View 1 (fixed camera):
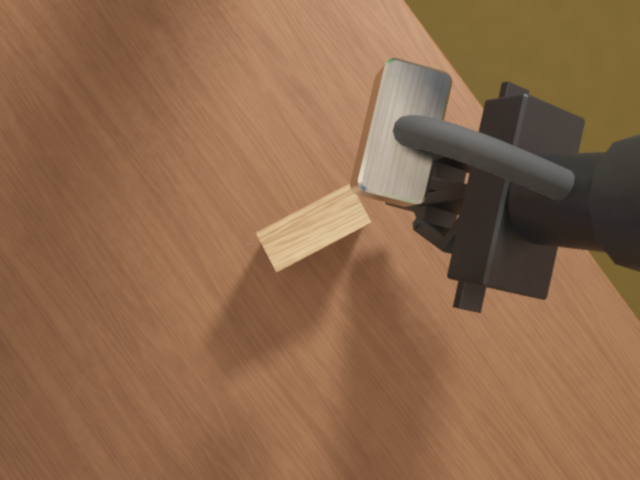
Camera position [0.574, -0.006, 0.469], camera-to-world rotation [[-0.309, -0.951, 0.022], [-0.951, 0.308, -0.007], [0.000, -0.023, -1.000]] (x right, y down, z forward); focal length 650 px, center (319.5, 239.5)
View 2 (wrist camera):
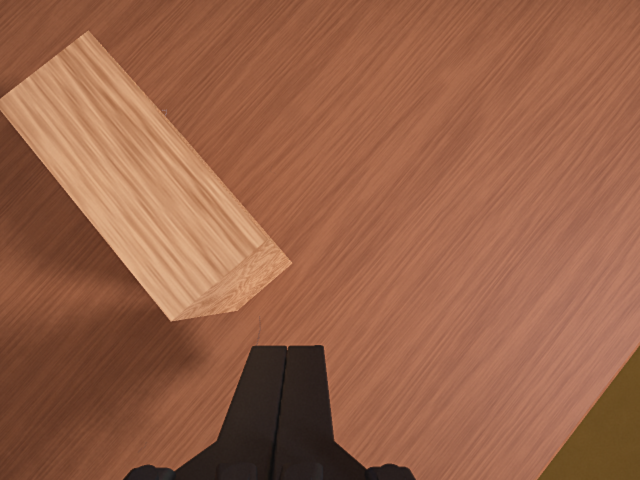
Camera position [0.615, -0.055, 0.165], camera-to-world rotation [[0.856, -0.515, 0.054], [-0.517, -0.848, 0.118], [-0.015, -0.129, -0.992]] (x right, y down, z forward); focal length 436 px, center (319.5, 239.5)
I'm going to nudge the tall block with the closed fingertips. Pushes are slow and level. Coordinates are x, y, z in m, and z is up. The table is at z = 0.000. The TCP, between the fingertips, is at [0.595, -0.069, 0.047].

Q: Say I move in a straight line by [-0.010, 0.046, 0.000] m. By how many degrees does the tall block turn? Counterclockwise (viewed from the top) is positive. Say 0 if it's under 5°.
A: -17

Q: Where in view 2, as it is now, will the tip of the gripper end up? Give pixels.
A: [171, 253]
